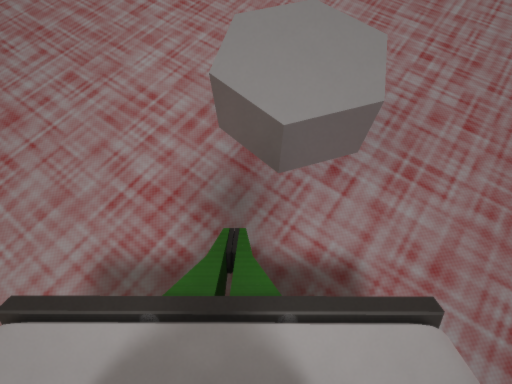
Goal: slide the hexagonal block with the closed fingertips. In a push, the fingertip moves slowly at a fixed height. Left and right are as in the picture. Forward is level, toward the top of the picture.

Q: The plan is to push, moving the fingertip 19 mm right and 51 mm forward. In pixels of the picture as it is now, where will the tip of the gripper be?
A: [277, 140]

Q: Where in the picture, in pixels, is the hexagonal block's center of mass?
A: [297, 84]

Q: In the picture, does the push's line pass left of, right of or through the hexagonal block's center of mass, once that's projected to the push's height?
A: Through it

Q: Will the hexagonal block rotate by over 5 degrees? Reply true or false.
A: false
